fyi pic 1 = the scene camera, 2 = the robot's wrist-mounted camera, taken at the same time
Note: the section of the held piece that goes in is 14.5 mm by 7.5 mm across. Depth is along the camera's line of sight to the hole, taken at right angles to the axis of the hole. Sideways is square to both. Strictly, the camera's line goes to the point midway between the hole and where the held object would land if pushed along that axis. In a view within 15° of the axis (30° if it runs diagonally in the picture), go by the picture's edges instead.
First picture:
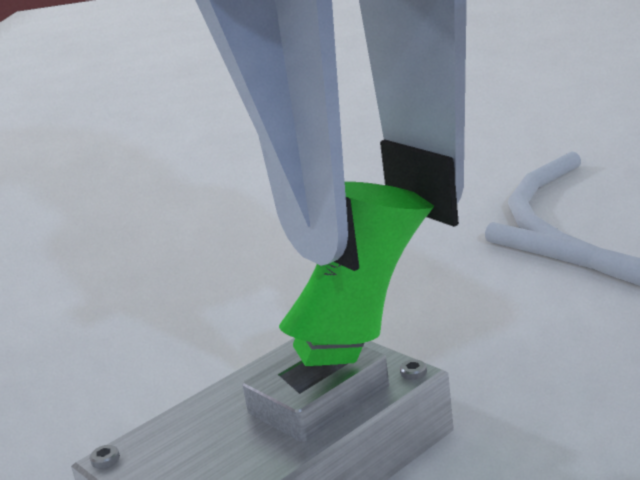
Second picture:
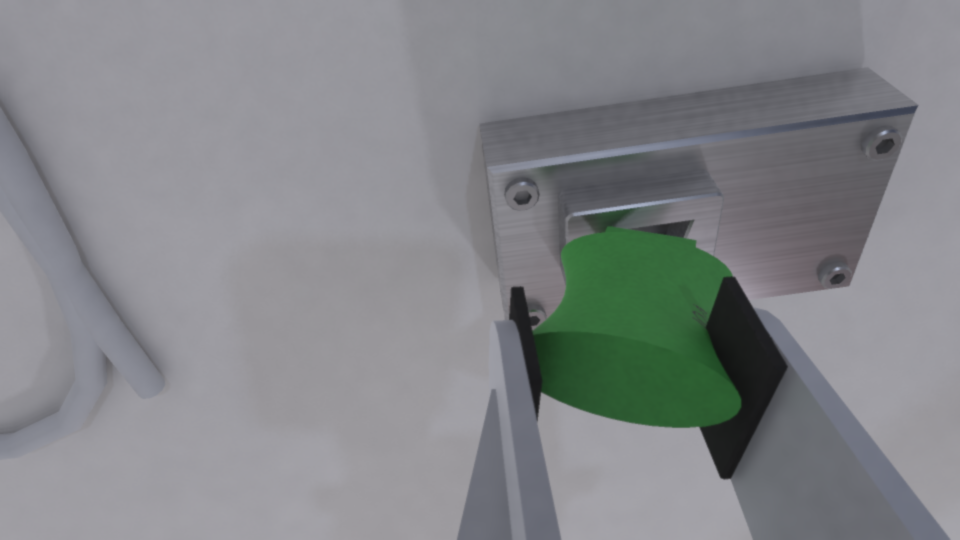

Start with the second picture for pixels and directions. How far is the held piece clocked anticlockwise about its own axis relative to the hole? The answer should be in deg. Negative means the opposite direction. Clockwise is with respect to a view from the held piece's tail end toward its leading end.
-7
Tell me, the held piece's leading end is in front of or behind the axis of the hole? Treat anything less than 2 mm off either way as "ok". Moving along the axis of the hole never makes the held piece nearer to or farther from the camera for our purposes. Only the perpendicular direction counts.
In front
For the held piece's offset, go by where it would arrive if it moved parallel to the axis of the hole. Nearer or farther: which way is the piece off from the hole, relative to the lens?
Nearer
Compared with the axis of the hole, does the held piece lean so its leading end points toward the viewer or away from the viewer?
Away
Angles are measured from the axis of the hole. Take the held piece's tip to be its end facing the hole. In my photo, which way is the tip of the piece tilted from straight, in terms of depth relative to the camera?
Away from the camera
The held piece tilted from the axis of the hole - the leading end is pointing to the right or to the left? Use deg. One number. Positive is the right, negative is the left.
14
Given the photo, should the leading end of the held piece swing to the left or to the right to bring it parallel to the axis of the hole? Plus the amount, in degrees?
Left, 14°
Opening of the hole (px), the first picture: (314, 368)
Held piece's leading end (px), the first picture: (321, 355)
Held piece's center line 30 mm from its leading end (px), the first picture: (370, 232)
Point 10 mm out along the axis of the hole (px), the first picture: (307, 328)
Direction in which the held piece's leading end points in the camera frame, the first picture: [-0.33, 0.88, 0.34]
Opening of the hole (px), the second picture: (642, 248)
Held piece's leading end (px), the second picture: (647, 252)
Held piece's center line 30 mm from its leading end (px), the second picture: (626, 342)
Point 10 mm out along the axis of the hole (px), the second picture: (659, 286)
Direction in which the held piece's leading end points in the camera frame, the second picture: [0.33, -0.42, 0.85]
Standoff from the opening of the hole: 4 mm
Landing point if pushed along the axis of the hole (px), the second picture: (641, 237)
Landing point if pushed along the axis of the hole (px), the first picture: (323, 371)
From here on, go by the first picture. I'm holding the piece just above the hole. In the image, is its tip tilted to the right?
No
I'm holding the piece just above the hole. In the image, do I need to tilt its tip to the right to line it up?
Yes
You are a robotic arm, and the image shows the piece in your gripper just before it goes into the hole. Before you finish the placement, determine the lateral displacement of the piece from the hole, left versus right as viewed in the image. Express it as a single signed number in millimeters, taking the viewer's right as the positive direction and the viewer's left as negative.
+2 mm
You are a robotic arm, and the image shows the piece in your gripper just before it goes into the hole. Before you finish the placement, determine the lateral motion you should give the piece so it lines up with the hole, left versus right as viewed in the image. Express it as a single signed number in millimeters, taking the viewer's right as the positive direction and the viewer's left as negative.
-2 mm
